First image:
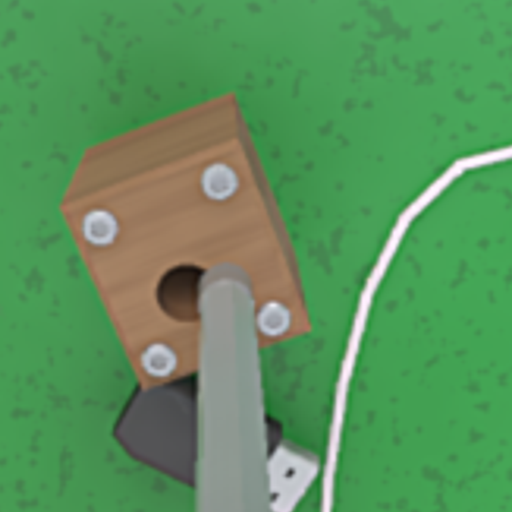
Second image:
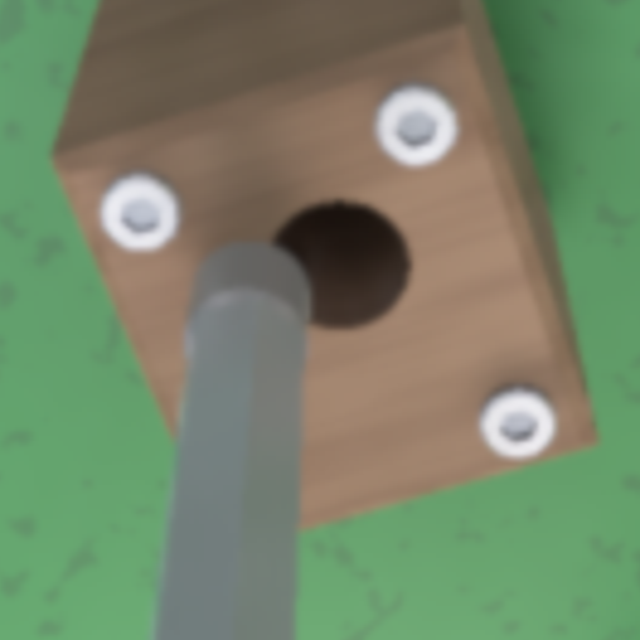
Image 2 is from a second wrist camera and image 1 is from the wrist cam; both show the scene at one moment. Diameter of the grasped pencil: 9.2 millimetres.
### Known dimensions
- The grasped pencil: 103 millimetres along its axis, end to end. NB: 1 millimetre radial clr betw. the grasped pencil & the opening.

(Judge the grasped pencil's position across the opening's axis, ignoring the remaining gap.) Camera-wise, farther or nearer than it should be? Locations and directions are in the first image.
Nearer
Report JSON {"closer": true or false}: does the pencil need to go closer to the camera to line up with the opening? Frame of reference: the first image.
{"closer": false}
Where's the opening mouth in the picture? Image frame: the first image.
(187, 293)
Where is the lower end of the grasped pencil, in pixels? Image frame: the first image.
(226, 285)
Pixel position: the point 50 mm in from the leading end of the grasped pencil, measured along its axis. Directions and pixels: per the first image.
(230, 419)
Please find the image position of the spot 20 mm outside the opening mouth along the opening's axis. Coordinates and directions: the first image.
(184, 339)
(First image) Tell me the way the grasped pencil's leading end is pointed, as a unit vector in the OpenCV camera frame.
[-0.02, -0.47, 0.88]
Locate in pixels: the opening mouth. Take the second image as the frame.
(339, 266)
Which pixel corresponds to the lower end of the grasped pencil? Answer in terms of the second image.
(250, 290)
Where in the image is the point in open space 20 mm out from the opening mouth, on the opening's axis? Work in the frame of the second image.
(339, 389)
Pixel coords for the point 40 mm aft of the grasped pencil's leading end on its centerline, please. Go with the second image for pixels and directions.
(225, 576)
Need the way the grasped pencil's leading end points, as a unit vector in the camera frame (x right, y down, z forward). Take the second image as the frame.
[0.00, -0.48, 0.88]
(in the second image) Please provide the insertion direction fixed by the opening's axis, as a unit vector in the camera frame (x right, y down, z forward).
[0.00, -0.48, 0.88]
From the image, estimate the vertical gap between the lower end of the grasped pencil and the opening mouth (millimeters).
1.1 mm
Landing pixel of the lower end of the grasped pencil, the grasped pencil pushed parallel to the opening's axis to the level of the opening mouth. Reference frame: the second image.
(250, 284)
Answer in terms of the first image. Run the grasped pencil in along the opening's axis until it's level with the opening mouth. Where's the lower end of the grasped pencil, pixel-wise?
(225, 283)
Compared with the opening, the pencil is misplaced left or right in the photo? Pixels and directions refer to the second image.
Left
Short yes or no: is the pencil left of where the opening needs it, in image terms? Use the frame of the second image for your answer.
Yes
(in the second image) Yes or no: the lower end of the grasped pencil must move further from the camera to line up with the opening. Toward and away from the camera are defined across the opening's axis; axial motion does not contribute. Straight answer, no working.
No
